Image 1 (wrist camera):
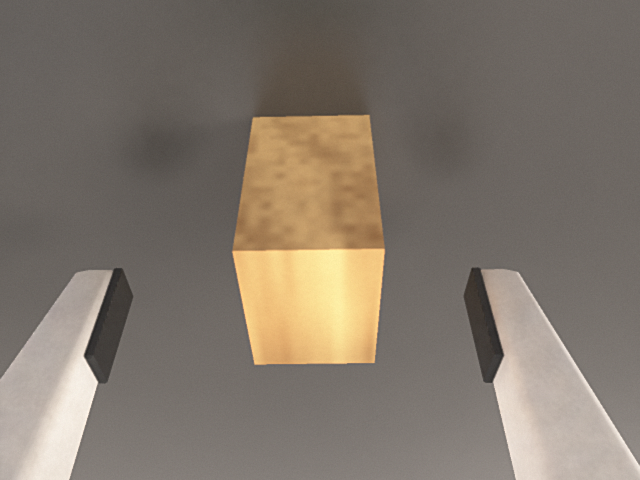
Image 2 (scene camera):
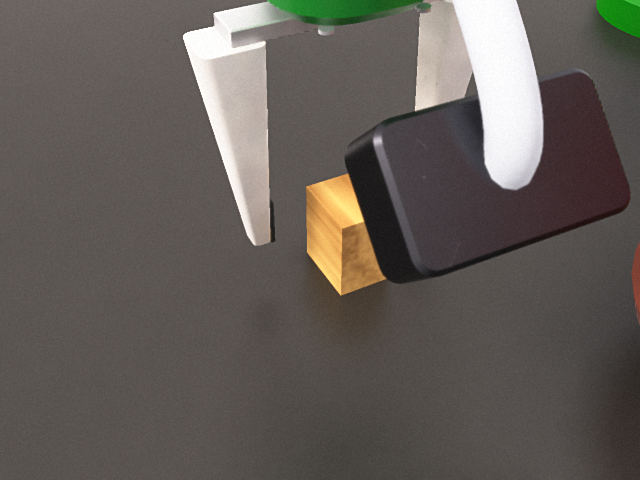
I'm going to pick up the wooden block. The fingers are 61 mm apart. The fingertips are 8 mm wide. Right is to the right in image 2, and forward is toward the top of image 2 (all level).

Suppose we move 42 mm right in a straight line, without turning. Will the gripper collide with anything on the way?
Yes.
